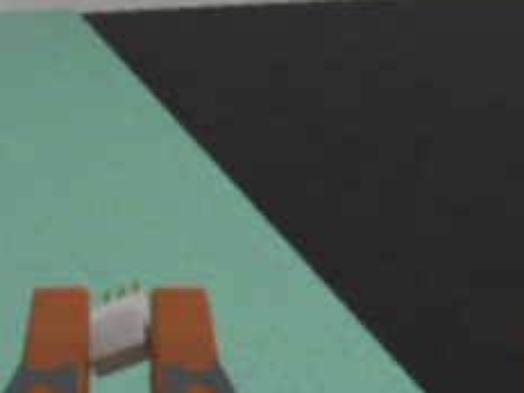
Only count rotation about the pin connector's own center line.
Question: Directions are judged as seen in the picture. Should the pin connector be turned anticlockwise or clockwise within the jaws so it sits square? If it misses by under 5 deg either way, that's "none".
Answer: clockwise

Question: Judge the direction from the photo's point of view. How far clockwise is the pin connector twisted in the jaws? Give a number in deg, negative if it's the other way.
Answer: -23
